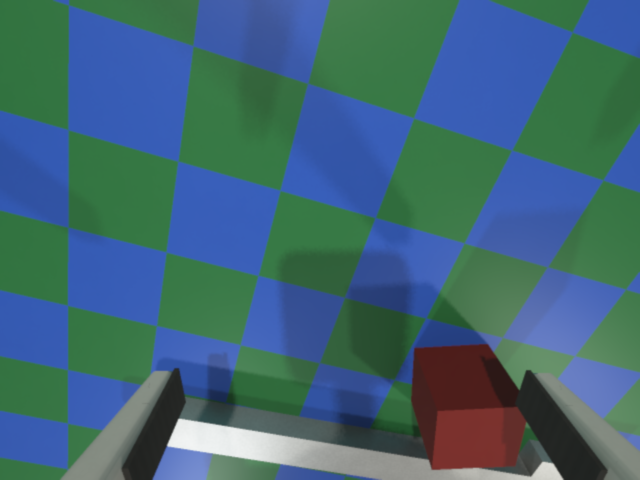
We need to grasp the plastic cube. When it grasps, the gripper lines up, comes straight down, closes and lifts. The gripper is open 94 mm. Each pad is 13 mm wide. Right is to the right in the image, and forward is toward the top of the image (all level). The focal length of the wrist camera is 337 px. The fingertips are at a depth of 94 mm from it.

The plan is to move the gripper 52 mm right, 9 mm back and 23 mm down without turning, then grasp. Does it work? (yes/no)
no

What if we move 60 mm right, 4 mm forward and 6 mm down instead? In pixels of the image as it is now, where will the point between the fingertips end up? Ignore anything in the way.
(554, 357)
